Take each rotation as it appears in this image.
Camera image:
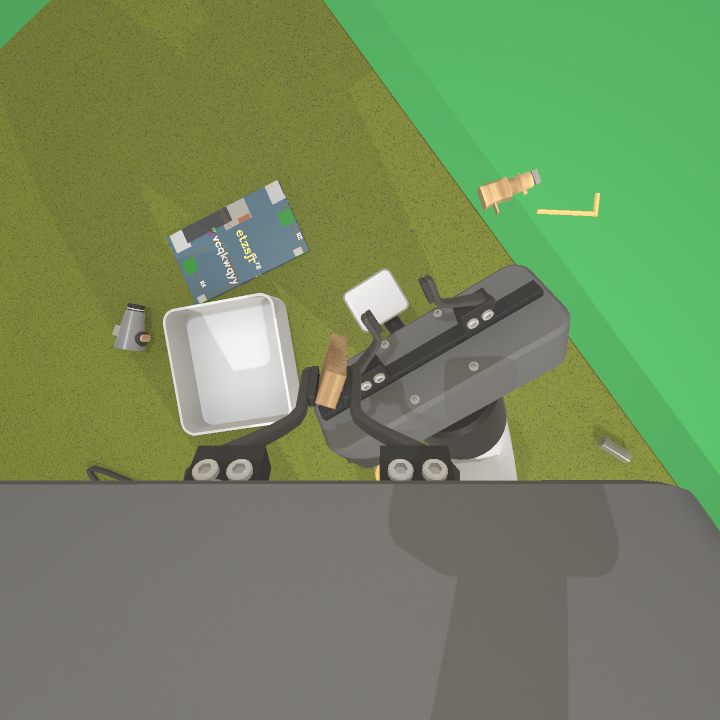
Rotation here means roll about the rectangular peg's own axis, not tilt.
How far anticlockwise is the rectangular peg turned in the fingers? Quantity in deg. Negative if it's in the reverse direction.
-19

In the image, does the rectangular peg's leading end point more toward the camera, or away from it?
away
